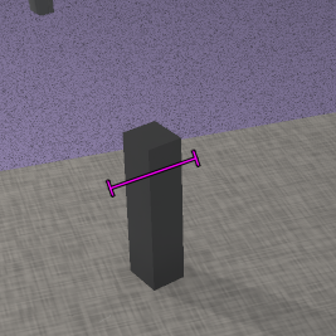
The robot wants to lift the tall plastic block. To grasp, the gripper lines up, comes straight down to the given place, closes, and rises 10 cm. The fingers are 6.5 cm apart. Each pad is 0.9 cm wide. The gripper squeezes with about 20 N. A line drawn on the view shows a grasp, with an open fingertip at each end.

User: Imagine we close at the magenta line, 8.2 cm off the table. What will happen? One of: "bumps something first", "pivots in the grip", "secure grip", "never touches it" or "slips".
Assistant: secure grip
